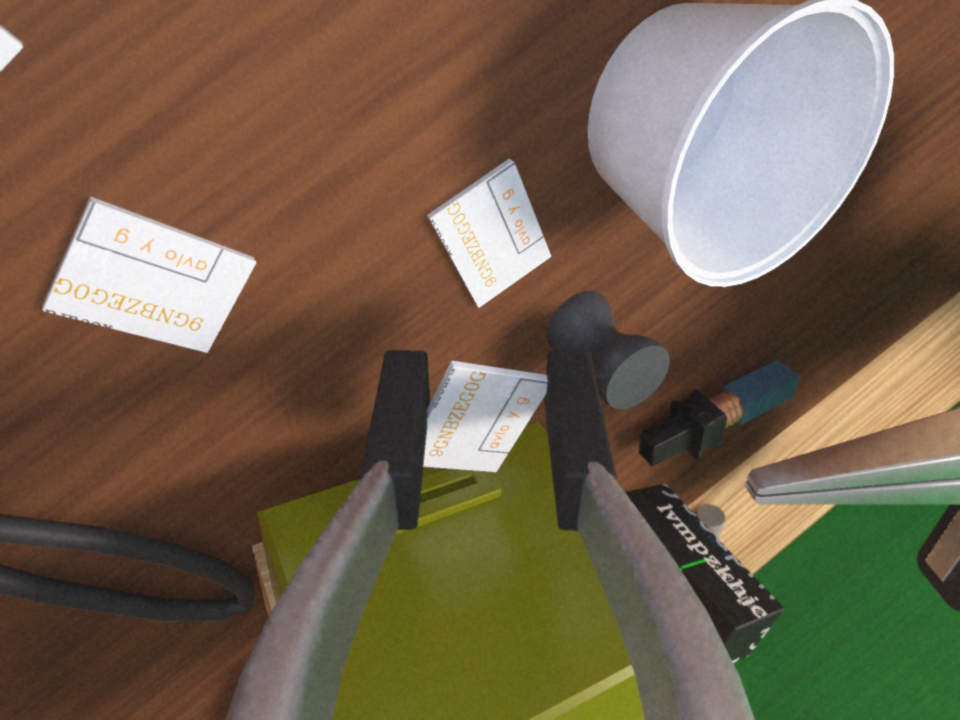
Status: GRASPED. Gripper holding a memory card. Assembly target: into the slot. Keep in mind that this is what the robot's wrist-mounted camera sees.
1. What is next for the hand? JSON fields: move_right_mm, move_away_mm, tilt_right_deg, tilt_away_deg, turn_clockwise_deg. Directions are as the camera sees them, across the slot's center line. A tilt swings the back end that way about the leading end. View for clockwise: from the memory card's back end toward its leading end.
{"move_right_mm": -4.7, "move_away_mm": -2.4, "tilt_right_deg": -18, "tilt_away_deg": 2, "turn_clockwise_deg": -14}
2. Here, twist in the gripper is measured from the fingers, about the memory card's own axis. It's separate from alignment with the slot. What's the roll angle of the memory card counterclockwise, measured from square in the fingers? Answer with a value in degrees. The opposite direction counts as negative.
+14
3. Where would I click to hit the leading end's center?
(450, 465)
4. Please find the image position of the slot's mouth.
(429, 493)
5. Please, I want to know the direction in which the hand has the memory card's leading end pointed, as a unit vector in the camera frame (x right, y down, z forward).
[-0.38, 0.72, 0.58]
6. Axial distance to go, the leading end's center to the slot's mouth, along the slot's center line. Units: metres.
0.008 m
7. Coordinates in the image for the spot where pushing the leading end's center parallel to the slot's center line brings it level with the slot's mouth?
(449, 487)
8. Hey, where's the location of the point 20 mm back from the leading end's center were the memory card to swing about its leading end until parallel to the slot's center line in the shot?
(454, 403)
